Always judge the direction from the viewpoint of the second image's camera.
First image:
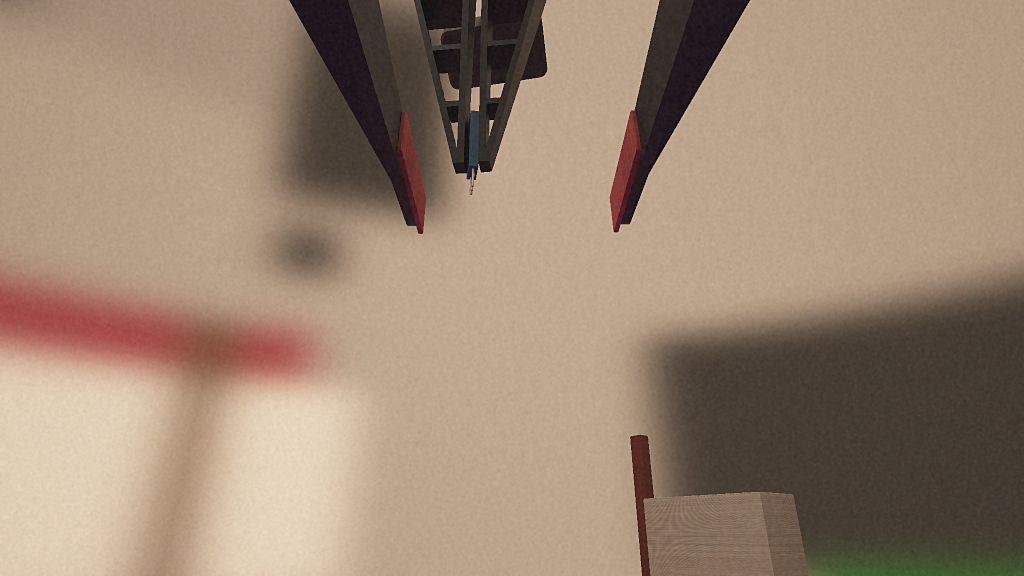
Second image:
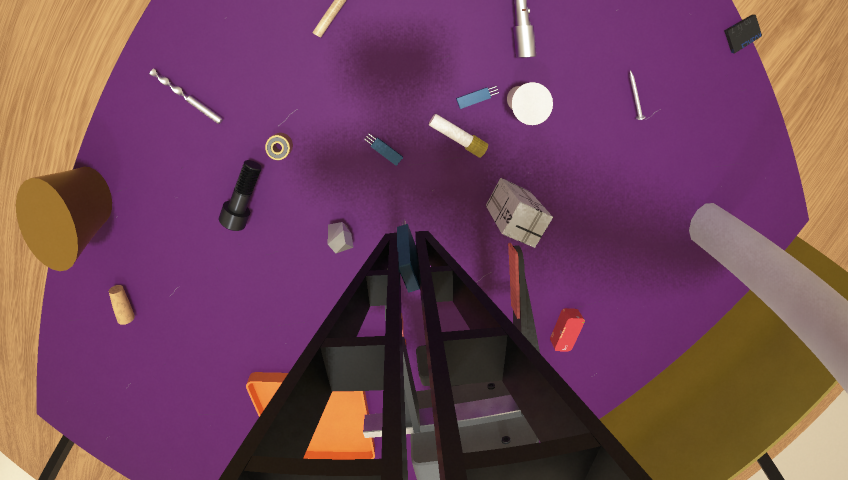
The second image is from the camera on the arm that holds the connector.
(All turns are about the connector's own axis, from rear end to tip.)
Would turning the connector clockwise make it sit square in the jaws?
Yes
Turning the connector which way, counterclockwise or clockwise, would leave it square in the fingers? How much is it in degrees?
Clockwise, 16°
